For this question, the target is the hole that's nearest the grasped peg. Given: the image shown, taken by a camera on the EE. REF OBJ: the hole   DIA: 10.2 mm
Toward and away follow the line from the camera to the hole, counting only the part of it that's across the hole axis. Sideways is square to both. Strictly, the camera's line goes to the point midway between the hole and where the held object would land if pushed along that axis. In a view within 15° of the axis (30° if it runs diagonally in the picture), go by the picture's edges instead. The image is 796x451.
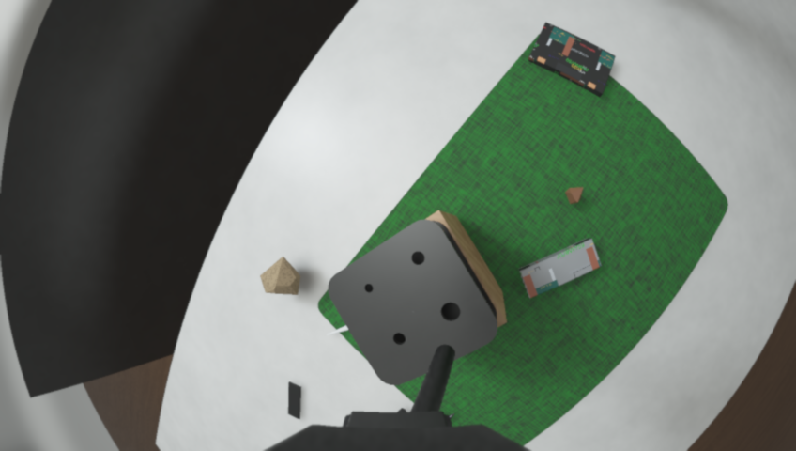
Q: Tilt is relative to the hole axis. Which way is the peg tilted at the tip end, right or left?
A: Left
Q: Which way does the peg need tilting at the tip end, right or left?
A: Right
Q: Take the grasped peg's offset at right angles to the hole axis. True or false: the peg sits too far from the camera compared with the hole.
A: True
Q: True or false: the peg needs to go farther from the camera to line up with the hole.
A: False
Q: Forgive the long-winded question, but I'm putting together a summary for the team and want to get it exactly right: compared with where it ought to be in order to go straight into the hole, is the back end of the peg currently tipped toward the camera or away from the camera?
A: Away
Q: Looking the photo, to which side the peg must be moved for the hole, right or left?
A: Left
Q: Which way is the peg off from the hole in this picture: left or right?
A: right
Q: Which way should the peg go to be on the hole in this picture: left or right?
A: left
